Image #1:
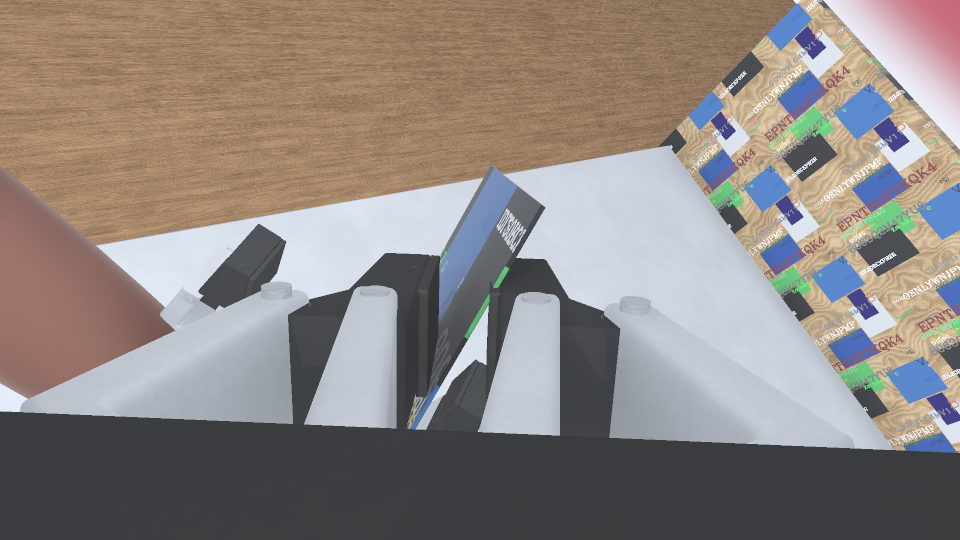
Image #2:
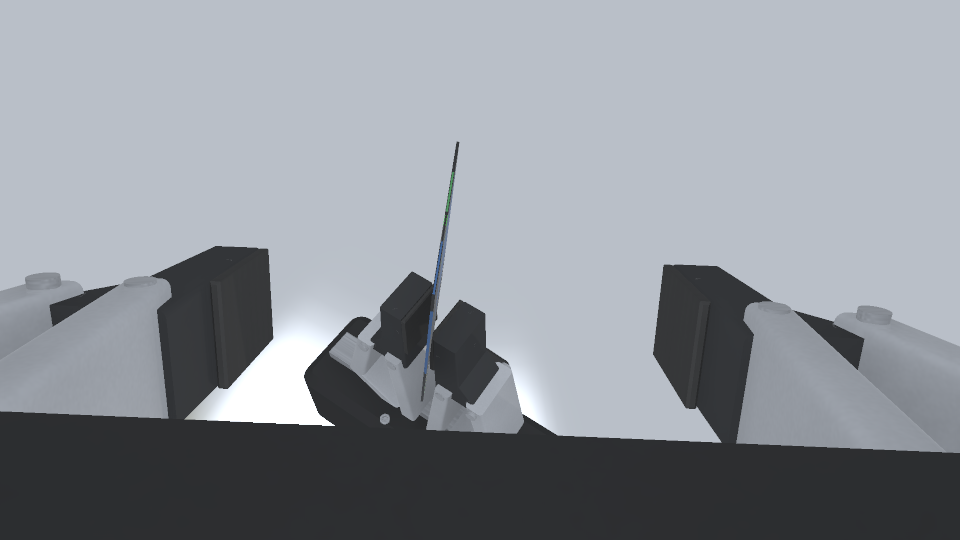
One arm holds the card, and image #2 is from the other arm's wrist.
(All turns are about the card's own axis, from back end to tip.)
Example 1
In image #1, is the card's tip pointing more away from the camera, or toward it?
Away
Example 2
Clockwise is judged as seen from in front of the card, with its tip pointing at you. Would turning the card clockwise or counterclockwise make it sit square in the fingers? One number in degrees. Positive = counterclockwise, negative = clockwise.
-28
